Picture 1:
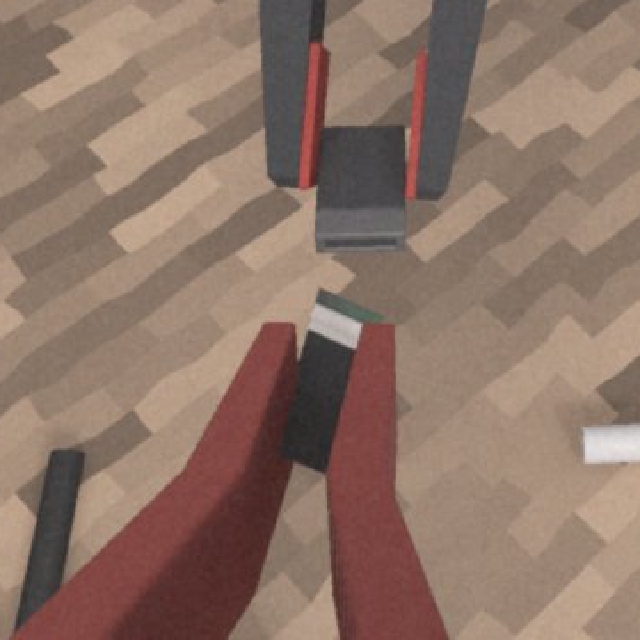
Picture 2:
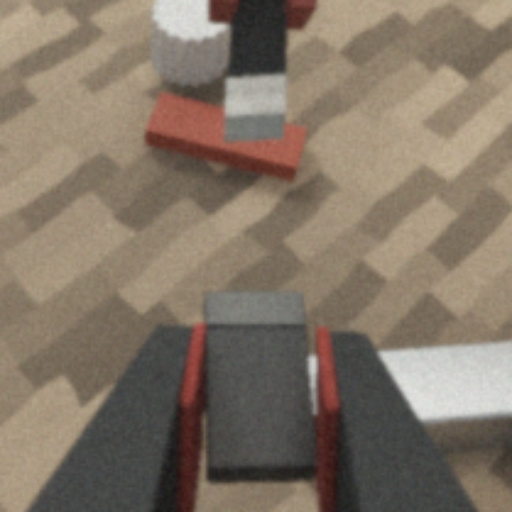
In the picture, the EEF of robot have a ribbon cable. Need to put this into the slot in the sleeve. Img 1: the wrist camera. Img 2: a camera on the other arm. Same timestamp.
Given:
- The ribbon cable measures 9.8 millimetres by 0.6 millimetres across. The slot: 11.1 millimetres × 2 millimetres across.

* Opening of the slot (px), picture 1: (360, 244)
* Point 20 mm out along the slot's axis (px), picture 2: (246, 178)
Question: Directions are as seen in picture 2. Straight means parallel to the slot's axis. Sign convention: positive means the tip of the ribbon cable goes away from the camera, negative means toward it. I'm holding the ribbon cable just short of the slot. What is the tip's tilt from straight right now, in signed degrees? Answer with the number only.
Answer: 21
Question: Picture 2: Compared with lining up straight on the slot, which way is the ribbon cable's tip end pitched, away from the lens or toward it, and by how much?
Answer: Away from the lens, 21°
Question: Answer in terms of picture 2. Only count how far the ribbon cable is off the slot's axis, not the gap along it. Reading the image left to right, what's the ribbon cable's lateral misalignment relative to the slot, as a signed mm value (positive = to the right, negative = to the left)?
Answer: +1.5 mm
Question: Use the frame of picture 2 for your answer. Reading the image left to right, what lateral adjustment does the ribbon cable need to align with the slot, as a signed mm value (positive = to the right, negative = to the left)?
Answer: -1.5 mm
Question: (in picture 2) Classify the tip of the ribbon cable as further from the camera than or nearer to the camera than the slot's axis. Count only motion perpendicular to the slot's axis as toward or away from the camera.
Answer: Nearer
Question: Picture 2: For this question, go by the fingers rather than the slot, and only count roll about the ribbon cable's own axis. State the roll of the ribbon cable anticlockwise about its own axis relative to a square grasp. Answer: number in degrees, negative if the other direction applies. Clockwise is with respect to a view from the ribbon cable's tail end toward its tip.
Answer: -29
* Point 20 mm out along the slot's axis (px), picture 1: (357, 351)
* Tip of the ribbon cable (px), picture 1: (350, 303)
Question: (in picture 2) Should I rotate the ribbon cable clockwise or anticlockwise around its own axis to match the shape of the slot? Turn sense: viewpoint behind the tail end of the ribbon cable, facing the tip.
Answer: Anticlockwise
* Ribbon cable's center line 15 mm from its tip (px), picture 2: (258, 46)
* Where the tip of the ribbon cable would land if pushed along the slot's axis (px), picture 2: (260, 259)
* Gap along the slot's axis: 19.4 mm
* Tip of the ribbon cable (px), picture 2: (253, 140)
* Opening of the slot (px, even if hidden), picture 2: (252, 298)
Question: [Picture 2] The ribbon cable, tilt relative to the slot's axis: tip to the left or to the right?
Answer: Left
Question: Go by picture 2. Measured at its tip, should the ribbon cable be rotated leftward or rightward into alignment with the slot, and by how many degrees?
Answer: Rightward, 6°
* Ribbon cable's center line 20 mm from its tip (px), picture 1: (331, 392)
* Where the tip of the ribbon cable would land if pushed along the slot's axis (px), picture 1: (354, 197)
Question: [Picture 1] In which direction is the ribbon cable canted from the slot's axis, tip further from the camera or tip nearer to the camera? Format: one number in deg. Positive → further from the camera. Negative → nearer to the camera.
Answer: 21
